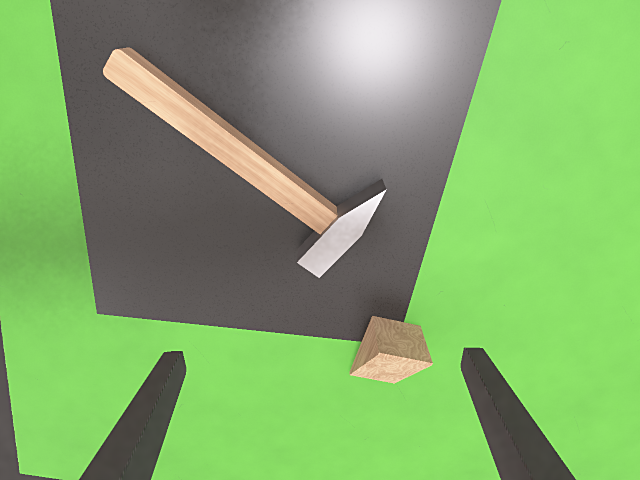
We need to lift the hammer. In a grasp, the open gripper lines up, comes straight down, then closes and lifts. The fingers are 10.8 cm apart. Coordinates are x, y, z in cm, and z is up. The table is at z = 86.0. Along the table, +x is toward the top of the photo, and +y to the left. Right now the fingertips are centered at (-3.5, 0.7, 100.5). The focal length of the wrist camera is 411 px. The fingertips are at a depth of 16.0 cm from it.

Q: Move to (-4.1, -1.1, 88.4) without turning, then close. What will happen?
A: The fingers miss it, and close on air.

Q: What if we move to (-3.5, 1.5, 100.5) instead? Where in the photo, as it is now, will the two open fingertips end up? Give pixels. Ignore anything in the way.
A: (163, 360) and (440, 356)

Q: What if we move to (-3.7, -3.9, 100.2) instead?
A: (301, 357) and (572, 354)

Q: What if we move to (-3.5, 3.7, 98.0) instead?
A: (131, 318) and (374, 315)

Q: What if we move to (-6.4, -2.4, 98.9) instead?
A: (270, 381) and (506, 378)

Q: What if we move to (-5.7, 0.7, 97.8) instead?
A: (208, 351) and (436, 348)

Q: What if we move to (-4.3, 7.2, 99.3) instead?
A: (43, 353) and (296, 350)

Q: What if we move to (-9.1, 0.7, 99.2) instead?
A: (211, 424) and (434, 422)

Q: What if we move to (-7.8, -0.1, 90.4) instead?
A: (250, 294) and (415, 292)
